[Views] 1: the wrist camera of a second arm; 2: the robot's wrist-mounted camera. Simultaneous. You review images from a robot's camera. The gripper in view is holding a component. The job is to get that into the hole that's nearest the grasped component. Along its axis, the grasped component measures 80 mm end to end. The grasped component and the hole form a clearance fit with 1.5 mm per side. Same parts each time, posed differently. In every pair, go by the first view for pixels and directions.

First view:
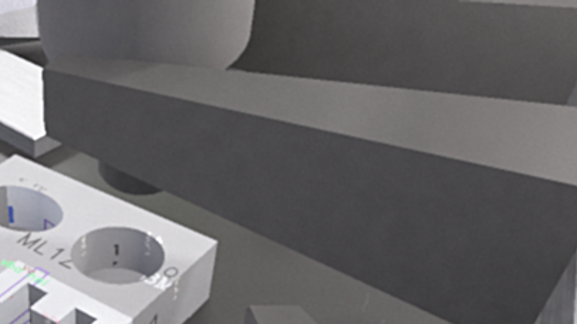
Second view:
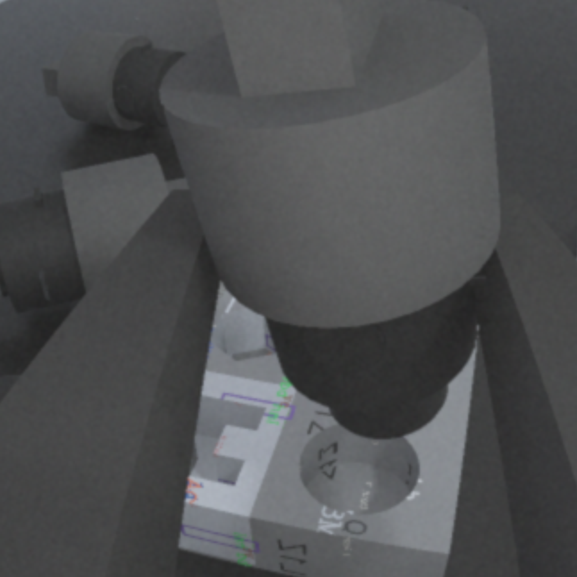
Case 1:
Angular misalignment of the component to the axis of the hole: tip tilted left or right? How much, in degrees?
Right, 3 degrees
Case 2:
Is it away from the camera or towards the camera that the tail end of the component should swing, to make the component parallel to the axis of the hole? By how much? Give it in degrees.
Away, 11 degrees
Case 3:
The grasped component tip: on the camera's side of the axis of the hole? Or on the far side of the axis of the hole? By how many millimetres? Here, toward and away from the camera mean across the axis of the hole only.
Far side, 2.5 mm

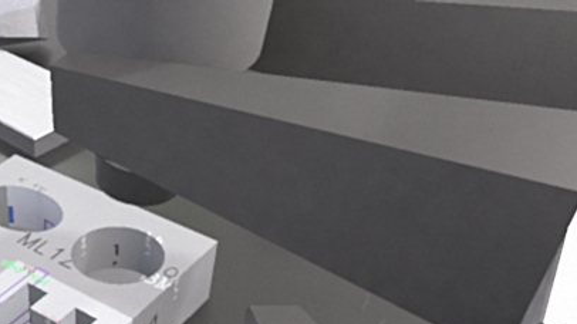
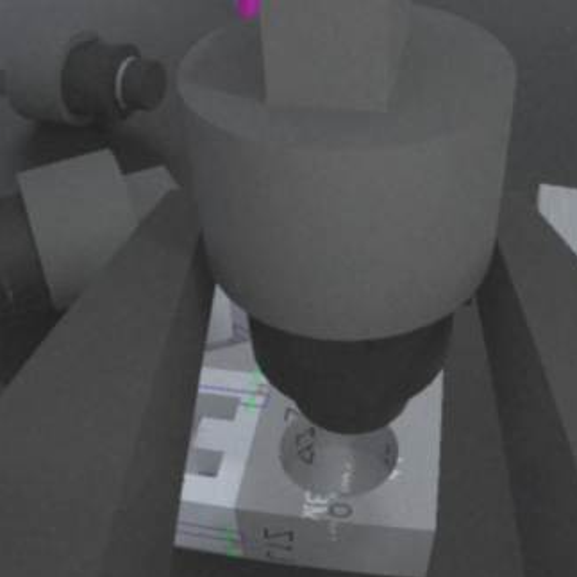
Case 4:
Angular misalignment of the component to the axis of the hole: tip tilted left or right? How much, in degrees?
Left, 3 degrees
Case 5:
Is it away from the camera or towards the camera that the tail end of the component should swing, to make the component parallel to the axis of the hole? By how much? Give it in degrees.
Away, 3 degrees

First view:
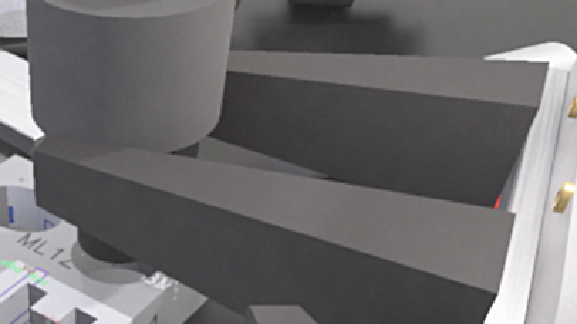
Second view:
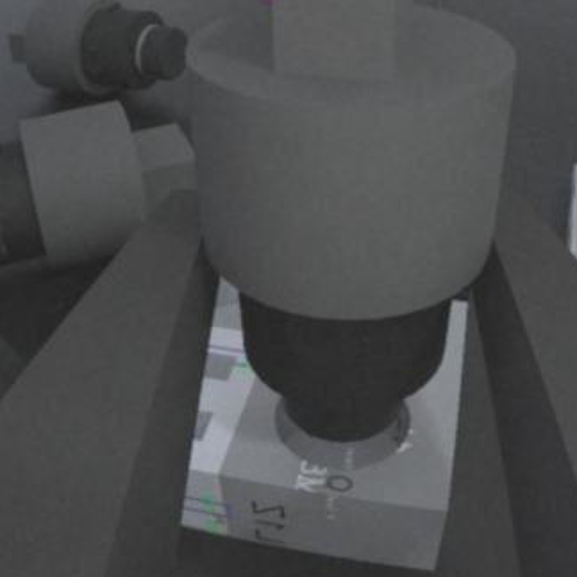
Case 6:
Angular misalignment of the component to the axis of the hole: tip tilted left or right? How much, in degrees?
0 degrees
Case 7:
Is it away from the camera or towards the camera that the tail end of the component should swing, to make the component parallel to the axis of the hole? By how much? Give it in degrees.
0 degrees
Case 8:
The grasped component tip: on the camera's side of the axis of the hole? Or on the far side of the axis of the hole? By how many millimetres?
0.0 mm

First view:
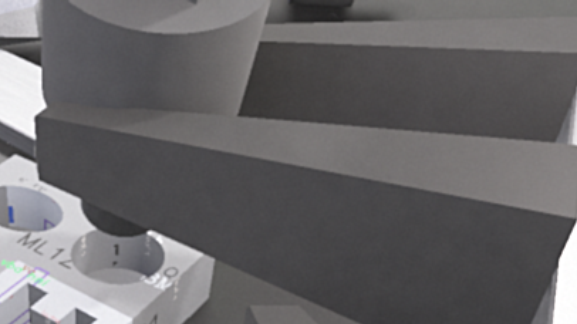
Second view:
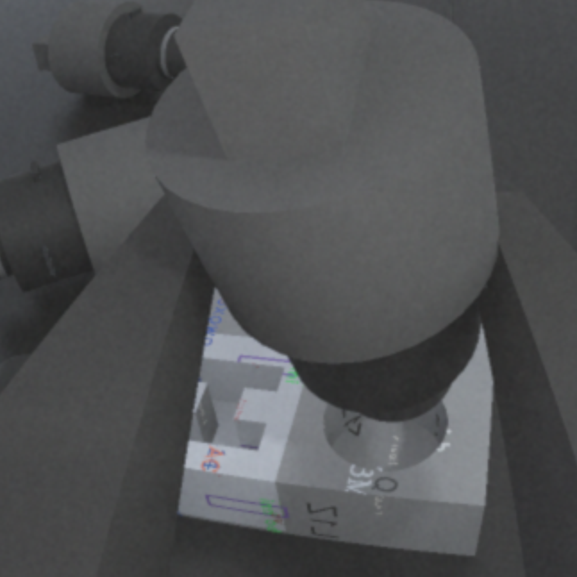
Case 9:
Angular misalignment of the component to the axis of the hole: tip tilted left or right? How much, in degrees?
Left, 4 degrees
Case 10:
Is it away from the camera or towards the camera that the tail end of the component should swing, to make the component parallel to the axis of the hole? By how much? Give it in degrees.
Away, 13 degrees
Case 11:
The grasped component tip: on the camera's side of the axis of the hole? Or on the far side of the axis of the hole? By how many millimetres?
Far side, 2.2 mm
